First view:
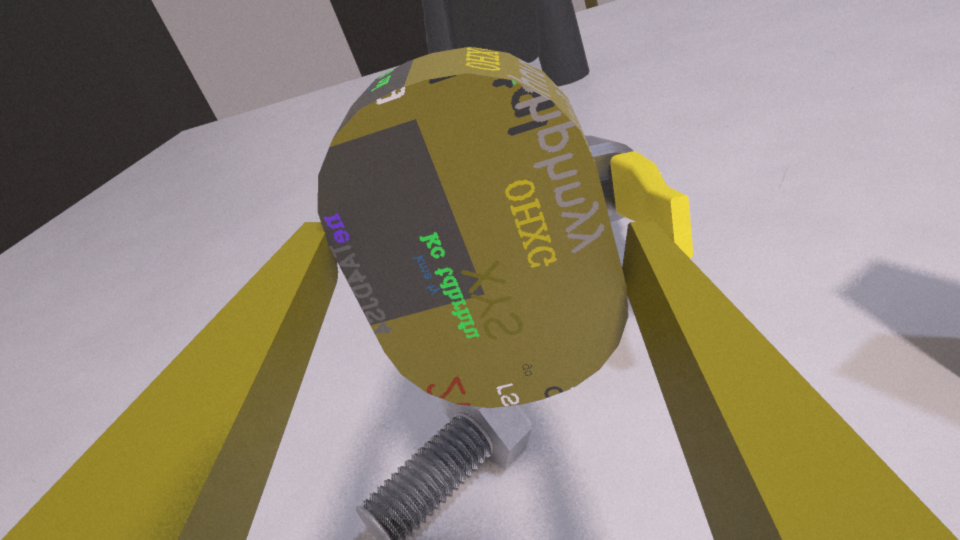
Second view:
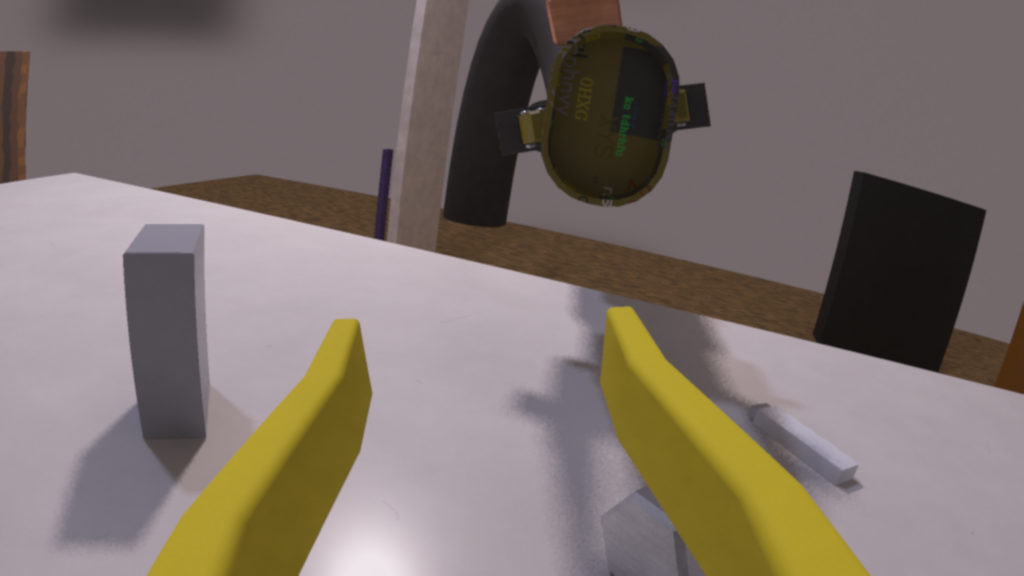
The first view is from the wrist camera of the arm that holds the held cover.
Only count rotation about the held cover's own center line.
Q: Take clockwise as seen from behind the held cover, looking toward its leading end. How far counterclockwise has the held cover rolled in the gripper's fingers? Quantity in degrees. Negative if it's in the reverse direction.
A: 18
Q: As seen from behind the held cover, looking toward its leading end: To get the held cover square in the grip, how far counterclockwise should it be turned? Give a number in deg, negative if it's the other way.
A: -18
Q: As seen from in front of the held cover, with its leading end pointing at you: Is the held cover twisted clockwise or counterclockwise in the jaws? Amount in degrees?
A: 18° clockwise
